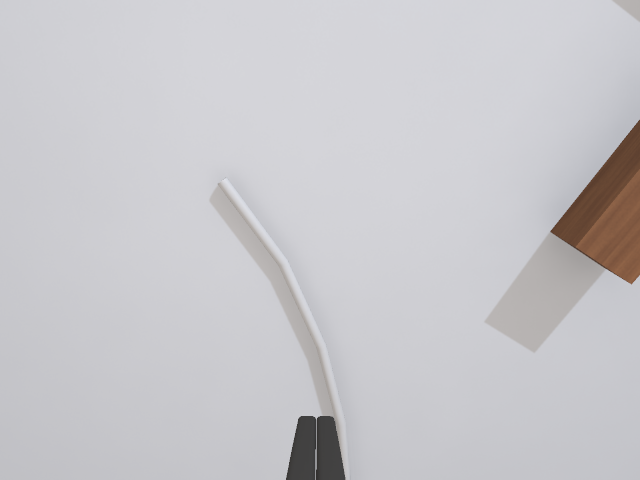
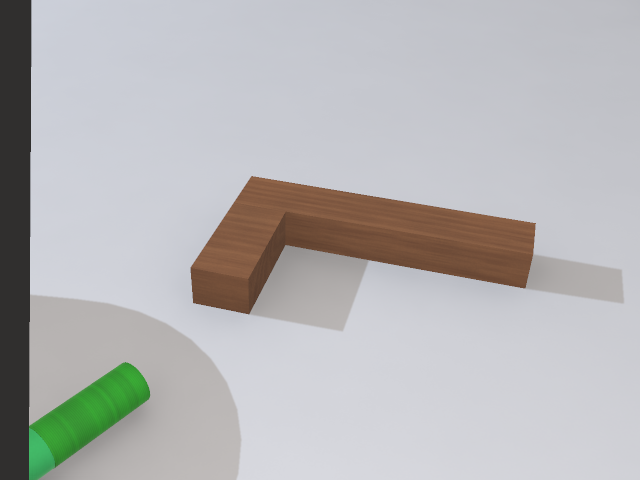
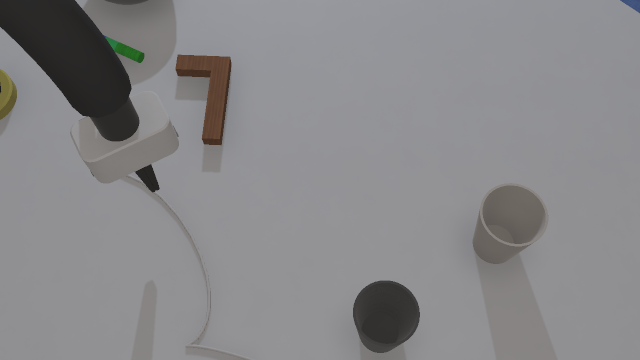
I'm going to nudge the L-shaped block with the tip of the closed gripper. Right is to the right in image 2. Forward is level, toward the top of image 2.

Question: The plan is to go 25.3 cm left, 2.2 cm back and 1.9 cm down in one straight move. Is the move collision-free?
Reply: Yes.
